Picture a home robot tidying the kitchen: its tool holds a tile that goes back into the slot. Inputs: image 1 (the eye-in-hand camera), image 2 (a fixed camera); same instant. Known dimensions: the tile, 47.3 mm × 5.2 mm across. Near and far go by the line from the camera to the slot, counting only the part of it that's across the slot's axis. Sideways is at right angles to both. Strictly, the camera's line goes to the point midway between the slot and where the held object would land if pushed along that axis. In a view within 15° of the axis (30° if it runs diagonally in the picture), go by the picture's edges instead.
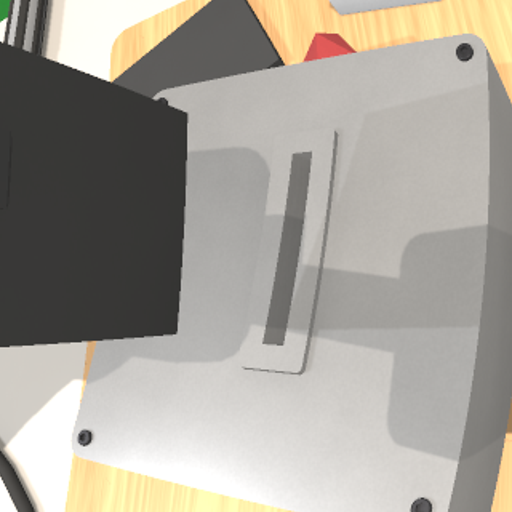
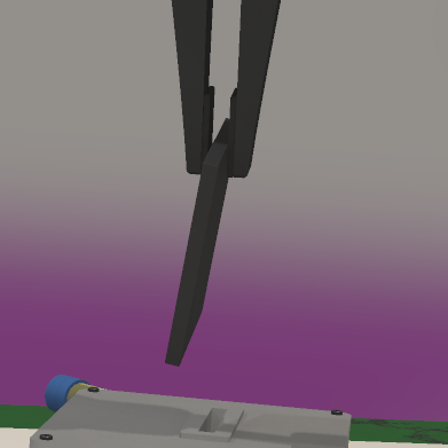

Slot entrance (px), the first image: (290, 245)
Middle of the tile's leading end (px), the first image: (174, 222)
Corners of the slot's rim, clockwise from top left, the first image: (292, 153), (312, 151), (283, 345), (262, 344)
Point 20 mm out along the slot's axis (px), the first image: (249, 213)
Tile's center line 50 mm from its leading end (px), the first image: (23, 198)
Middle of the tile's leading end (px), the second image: (183, 337)
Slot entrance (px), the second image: (213, 419)
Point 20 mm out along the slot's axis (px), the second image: (217, 365)
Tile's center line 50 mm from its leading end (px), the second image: (209, 208)
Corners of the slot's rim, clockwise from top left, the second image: (212, 407), (227, 409), (214, 432), (198, 431)
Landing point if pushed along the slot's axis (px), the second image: (177, 419)
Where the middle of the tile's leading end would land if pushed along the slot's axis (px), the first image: (242, 267)
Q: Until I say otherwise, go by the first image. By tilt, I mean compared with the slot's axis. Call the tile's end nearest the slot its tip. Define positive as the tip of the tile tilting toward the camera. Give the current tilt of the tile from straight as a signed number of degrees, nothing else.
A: -15
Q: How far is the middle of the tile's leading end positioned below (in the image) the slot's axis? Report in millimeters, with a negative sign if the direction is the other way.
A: 11.1
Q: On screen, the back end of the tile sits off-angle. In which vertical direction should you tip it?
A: Up
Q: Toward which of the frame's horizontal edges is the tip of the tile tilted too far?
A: Toward the top edge
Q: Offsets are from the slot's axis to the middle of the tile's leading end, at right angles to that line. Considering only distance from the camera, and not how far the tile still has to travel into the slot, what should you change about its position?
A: Move it closer to the camera
